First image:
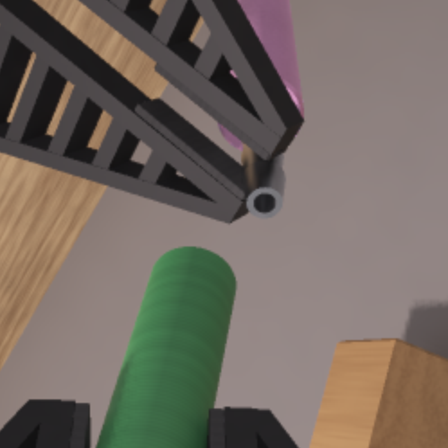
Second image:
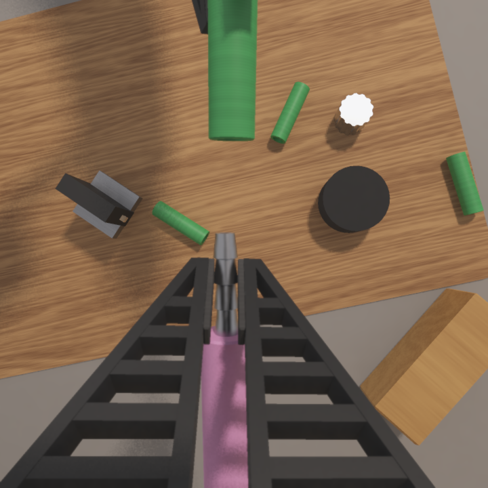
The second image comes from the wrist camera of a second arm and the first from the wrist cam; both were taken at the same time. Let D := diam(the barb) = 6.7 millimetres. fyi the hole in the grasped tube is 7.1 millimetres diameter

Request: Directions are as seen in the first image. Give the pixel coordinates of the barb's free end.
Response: [264, 203]
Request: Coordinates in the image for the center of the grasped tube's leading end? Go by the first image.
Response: [193, 281]
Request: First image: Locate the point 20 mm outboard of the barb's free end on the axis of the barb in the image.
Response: [269, 285]
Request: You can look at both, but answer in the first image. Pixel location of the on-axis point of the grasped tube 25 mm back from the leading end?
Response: [159, 417]
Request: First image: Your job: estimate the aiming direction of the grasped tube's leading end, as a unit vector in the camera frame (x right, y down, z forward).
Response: [0.14, -0.62, 0.77]
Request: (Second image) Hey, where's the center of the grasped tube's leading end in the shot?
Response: [231, 139]
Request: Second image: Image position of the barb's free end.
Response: [225, 233]
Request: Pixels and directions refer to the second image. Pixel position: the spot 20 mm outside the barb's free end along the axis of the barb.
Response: [223, 156]
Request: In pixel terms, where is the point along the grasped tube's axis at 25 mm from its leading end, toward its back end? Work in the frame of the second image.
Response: [232, 22]
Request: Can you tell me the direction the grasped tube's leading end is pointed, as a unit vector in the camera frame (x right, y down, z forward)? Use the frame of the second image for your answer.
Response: [-0.01, 0.98, 0.20]
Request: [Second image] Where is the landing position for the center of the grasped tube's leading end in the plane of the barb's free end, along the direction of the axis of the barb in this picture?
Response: [233, 235]
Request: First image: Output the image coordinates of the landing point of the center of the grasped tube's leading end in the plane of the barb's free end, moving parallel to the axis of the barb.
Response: [198, 188]
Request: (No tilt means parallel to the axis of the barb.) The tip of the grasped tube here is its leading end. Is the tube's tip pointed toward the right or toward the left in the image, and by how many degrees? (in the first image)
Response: Toward the right, 6°
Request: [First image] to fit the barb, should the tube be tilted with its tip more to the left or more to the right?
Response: left
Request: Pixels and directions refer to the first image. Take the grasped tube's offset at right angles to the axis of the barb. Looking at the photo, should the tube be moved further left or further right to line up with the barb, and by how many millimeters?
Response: Further right, 9.5 mm
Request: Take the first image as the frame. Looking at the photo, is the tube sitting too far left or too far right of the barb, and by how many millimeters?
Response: Too far left, 9.5 mm
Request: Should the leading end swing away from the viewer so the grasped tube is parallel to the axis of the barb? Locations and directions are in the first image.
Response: No
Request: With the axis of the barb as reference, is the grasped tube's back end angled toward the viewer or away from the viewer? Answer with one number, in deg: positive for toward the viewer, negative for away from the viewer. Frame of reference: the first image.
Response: +2
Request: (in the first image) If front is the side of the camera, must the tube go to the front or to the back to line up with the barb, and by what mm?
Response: To the back, 2.5 mm.
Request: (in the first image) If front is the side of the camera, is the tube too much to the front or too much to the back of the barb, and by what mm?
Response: Too much to the front, 2.5 mm.
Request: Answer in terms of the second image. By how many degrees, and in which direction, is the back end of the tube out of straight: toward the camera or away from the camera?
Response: 6°, toward the camera
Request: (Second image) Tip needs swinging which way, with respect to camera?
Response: Toward the camera.
